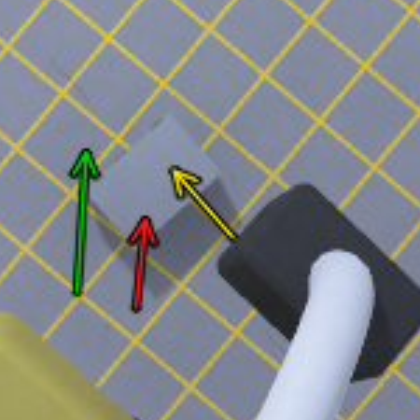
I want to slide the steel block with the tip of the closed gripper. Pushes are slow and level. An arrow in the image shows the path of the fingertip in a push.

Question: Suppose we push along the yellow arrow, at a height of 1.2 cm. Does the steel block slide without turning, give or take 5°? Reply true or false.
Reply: false
